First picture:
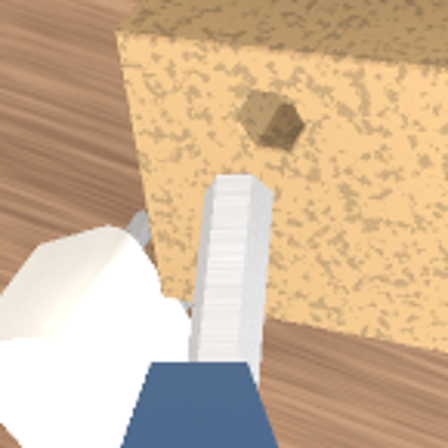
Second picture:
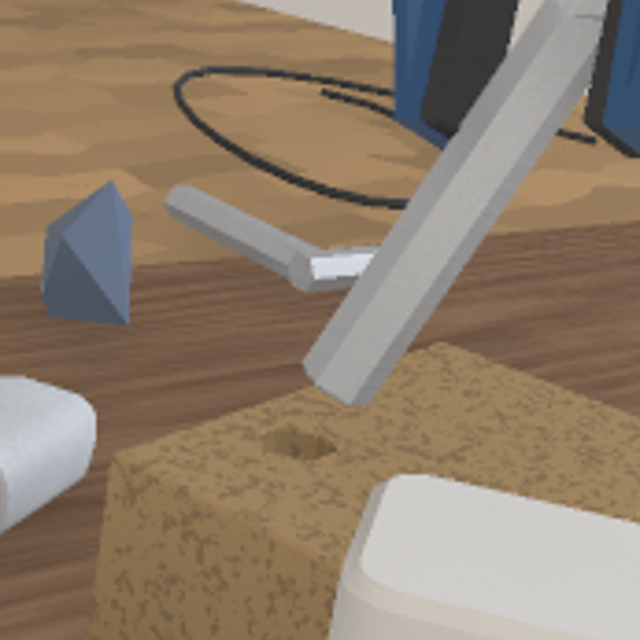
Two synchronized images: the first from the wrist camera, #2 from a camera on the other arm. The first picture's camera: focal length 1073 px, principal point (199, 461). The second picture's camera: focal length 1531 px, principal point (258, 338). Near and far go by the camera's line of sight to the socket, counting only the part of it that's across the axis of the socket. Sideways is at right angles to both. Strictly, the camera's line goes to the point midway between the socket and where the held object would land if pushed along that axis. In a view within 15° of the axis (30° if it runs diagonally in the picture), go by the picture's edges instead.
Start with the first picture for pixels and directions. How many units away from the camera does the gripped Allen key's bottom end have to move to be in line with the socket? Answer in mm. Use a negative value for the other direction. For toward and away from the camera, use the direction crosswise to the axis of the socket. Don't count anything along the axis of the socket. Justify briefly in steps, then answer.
The first picture: tip at (239, 190), socket at (269, 122)
The second picture: tip at (332, 387), socket at (295, 442)
Let g be the gap along the axis, d the offset away from the first picture's camera, and s the offset to the right in the first picture
s ≈ 1.3 mm
In the first picture it looks 9.2 mm out along the axis: 0.63 g + 0.78 d - 0.01 s = 9.2
In the second picture it looks 7.0 mm out along the axis: 0.92 g - 0.36 d + 0.18 s = 7.0
Solving: g = 9.1 mm, d = 4.5 mm
Answer: -4.5
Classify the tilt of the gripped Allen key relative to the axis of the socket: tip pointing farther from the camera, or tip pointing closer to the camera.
Closer
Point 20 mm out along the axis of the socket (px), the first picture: (212, 213)
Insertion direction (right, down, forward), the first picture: [0.38, -0.74, 0.56]
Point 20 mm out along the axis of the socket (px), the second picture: (322, 287)
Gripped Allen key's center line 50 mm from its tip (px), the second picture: (583, 18)
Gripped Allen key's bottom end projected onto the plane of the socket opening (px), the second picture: (319, 457)
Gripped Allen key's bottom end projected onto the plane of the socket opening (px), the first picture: (263, 150)
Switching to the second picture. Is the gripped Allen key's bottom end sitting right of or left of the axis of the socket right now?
Right
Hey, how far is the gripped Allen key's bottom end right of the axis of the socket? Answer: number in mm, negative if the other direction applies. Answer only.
3.2
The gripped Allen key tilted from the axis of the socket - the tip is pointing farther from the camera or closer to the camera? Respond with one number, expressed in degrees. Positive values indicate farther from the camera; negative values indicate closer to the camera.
-3
